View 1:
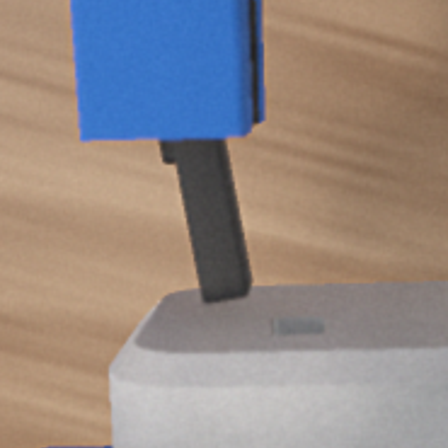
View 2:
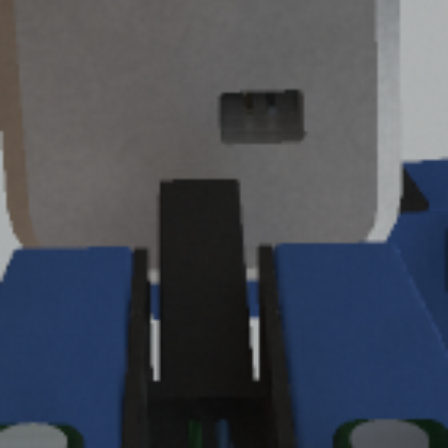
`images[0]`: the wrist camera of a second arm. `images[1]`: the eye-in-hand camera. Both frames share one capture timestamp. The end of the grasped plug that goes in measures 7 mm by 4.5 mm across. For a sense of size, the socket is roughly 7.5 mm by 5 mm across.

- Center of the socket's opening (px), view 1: (297, 325)
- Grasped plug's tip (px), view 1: (228, 294)
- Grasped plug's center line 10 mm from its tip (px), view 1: (209, 193)
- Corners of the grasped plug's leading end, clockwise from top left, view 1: (209, 291), (254, 283), (249, 297), (202, 305)
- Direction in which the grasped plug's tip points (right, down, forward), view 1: [0.18, 0.97, 0.15]
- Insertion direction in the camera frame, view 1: [0.03, 0.99, 0.15]
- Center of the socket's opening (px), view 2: (261, 117)
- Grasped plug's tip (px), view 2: (199, 199)
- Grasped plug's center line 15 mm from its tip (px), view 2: (203, 301)
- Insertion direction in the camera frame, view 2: [0.05, -0.29, 0.96]
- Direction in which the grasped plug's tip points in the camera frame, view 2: [0.03, -0.43, 0.90]
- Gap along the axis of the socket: 2.0 mm
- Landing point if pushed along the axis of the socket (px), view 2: (199, 190)
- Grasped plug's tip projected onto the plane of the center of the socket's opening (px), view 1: (229, 314)

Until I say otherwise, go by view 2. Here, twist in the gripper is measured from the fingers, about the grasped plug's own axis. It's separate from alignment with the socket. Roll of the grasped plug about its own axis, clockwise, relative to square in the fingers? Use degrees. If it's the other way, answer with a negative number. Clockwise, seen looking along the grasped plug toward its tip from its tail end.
0

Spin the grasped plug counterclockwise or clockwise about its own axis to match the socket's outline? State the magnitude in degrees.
1 degree counterclockwise

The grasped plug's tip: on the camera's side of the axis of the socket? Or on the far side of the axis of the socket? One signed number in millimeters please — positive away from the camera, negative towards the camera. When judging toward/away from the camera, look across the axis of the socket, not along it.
6.5

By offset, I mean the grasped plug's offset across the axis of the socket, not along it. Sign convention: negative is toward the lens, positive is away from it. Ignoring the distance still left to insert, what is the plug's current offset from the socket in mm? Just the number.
6.5

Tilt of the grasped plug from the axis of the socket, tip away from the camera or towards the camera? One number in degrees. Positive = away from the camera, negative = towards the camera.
-9

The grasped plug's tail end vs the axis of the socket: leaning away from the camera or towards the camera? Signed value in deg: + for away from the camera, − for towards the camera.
9
